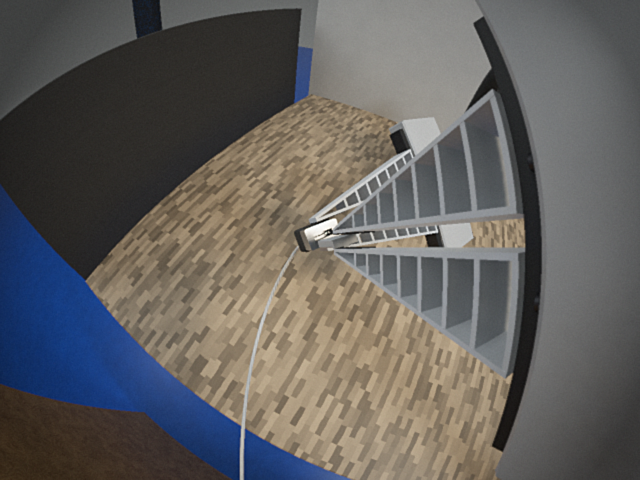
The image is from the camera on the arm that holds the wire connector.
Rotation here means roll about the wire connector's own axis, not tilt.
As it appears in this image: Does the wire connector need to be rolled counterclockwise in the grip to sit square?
No

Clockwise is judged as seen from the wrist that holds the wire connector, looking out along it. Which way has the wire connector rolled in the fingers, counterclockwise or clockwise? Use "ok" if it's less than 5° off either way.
Counterclockwise
